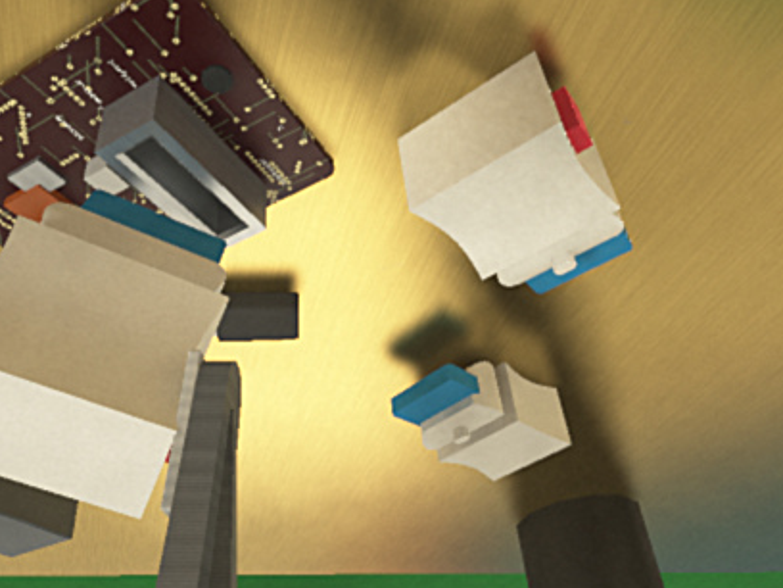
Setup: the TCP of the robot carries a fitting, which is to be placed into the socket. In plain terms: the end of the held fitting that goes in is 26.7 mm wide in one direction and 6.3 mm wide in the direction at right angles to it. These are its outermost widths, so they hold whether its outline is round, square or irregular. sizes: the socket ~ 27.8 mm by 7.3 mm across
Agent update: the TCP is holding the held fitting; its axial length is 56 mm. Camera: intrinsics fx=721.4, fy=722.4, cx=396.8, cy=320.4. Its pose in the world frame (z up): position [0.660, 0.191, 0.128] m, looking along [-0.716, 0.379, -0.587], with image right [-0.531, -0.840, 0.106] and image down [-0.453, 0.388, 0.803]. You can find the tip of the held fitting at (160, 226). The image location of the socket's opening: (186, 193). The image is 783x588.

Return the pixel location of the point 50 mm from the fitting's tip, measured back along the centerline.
(54, 406)

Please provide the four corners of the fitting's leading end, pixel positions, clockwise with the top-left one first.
(100, 189), (225, 240), (217, 262), (94, 212)

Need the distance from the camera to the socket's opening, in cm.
15.6 cm

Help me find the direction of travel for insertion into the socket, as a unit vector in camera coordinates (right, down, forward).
[-0.11, -0.80, 0.59]

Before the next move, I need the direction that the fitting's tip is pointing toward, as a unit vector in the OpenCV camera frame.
[0.06, -0.63, 0.78]

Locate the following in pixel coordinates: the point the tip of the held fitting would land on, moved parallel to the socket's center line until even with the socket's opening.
(163, 201)

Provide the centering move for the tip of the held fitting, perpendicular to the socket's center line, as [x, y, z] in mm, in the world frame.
[-1.3, -5.3, 0.0]

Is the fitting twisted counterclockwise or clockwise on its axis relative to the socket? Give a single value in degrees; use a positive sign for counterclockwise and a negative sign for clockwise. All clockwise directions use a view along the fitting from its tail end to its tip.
36

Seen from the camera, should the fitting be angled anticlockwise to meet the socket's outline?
No

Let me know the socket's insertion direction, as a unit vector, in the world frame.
[0.00, 0.00, -1.00]

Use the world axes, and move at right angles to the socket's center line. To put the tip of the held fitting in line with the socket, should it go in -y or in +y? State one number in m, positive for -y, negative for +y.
0.005

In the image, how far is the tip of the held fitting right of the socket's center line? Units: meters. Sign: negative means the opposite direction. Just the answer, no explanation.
-0.004

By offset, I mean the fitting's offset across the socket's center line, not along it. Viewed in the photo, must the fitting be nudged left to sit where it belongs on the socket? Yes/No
No

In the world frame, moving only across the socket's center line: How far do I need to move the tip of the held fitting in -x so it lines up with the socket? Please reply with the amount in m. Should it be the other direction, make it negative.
0.001

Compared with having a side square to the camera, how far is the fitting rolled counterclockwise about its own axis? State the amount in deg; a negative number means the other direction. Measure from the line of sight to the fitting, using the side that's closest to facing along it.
10

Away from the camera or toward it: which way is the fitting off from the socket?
away

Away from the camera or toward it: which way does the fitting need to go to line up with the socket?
toward

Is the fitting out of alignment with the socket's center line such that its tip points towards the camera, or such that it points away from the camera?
away

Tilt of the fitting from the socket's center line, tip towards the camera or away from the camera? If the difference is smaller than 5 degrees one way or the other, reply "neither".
away

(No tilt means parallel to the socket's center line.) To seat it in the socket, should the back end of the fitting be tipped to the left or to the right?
right

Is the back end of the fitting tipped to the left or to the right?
left

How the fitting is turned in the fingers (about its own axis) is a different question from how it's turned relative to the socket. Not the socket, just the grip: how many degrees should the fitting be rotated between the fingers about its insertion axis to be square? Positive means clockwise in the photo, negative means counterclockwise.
-25°

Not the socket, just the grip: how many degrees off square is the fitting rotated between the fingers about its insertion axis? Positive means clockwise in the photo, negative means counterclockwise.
25°
